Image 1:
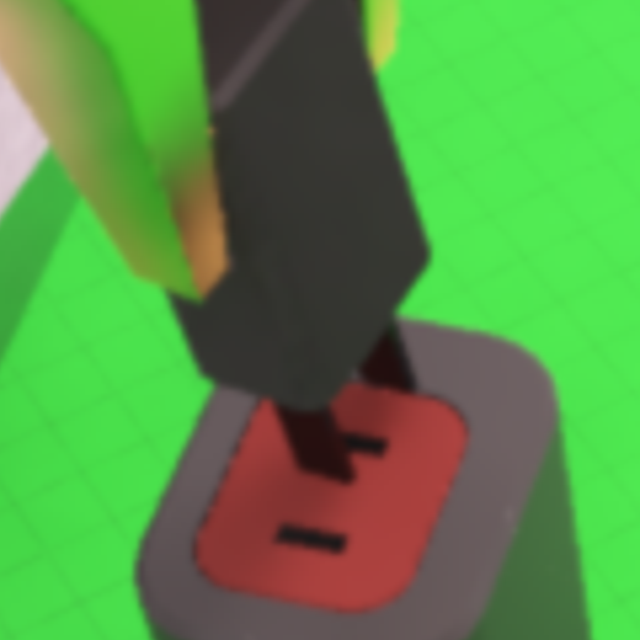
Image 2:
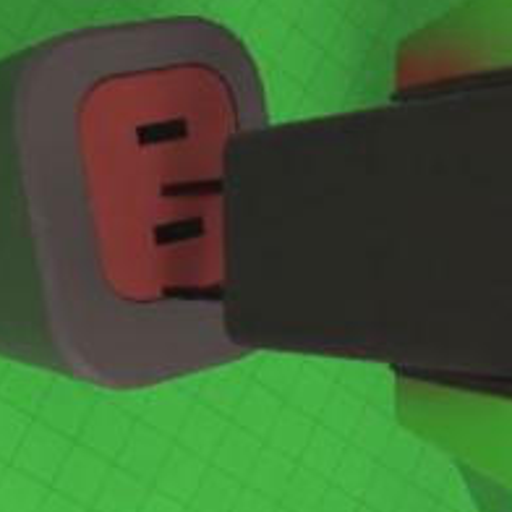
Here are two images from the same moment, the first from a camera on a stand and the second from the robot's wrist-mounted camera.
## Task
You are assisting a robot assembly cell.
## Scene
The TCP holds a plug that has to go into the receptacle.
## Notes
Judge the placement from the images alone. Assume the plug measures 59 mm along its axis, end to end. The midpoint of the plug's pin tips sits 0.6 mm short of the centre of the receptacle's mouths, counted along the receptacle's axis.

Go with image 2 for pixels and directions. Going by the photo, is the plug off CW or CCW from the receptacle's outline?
It's off 11° CW.
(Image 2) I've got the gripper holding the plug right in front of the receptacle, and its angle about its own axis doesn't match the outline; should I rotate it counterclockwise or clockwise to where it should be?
Rotate it 11° counterclockwise.
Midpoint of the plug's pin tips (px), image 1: (359, 430)
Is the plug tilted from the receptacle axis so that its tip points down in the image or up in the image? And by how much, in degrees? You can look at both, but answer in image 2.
Down, 1°
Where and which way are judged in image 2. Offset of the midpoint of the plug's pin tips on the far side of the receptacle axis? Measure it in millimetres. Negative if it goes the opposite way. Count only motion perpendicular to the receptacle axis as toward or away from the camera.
+1
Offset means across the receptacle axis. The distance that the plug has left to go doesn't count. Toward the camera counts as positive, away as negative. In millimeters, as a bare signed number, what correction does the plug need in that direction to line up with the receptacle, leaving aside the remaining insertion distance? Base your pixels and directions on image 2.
1
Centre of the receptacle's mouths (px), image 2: (170, 181)
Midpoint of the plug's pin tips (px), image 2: (180, 241)
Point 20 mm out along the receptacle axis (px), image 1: (302, 363)
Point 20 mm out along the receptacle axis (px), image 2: (262, 173)
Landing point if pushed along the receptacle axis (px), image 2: (178, 241)
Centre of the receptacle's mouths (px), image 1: (332, 490)
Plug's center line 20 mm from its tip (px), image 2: (287, 238)
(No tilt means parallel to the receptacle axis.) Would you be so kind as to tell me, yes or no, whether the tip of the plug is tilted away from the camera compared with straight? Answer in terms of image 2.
No
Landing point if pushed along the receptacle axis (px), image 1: (360, 433)
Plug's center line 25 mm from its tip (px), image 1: (299, 265)
